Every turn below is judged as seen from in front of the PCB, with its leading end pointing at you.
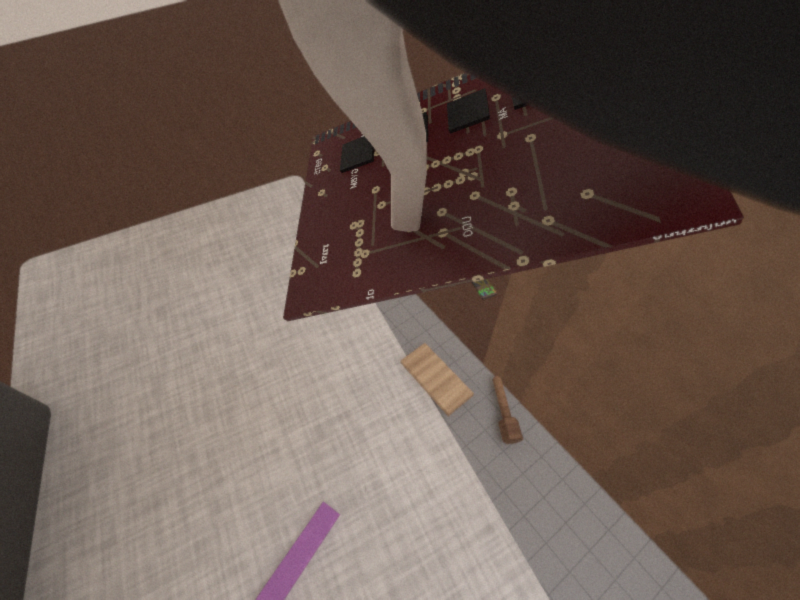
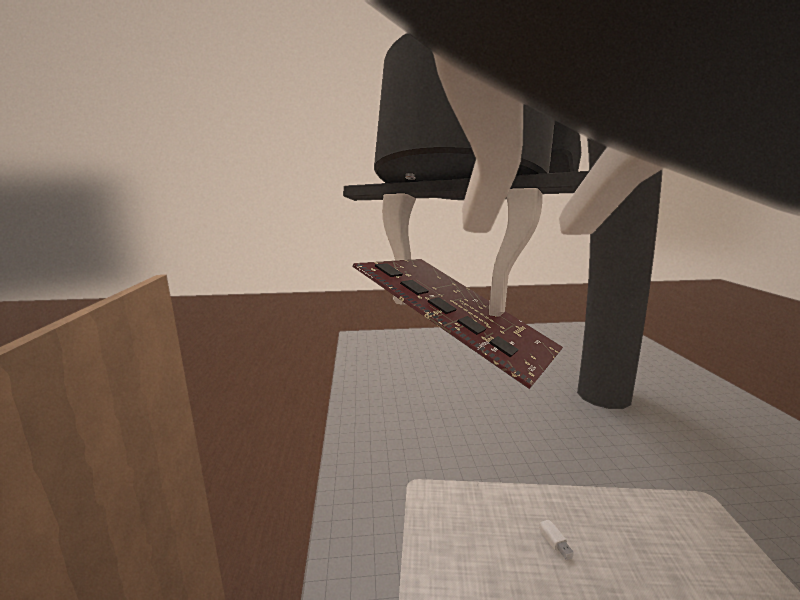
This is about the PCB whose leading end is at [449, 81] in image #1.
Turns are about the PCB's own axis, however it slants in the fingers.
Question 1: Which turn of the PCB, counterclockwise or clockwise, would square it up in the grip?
counterclockwise

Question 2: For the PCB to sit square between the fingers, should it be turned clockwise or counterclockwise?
counterclockwise
